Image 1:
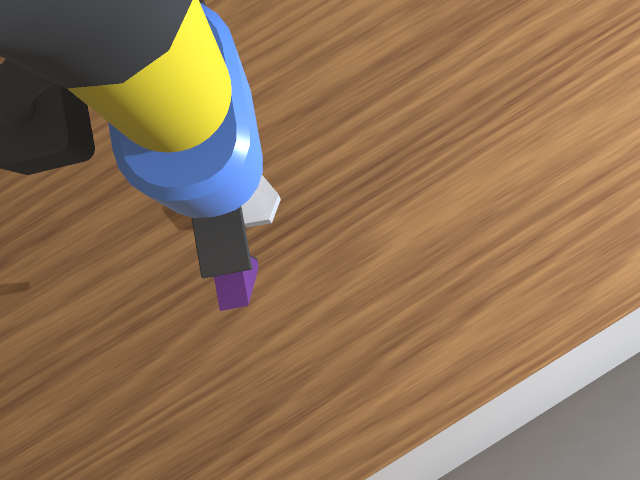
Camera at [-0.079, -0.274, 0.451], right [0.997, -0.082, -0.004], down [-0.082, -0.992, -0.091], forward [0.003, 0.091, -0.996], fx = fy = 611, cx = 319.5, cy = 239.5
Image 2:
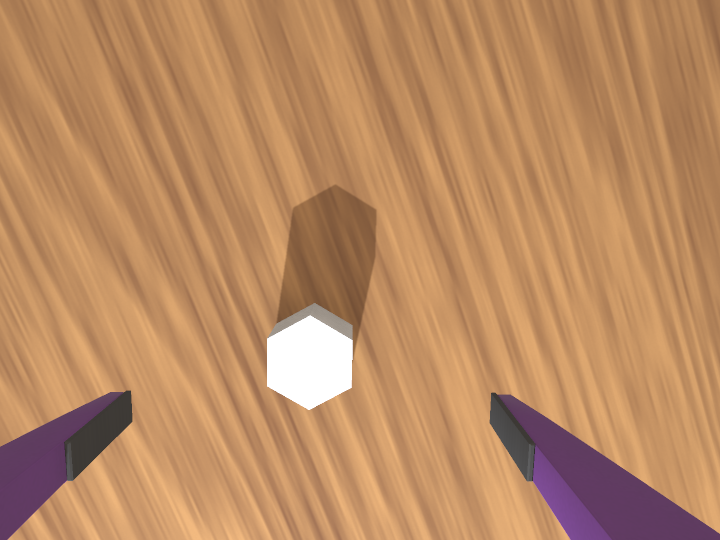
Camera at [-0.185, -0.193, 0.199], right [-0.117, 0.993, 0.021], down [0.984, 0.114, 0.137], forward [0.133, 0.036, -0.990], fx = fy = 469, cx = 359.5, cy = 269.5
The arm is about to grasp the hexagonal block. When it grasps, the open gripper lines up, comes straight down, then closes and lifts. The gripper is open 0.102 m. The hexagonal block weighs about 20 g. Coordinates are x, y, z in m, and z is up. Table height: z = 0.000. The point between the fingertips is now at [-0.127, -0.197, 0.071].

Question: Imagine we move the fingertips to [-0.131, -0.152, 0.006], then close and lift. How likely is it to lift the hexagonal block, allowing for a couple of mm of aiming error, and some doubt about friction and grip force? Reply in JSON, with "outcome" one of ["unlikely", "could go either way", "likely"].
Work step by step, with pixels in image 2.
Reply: Open fingertips: [310, 343] and [548, 345]
Their height above the table: 0.006 m
Way in: a finger hits the hexagonal block at [306, 367].
Answer: {"outcome": "unlikely"}
